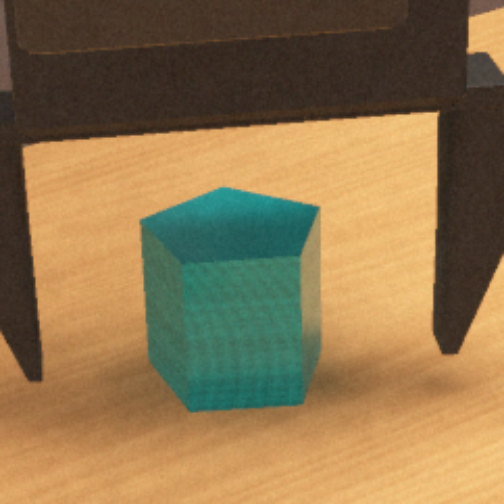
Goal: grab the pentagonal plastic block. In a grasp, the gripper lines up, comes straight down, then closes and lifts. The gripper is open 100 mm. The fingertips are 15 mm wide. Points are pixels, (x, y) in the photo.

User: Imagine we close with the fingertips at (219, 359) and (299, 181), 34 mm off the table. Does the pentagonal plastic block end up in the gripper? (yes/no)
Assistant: yes
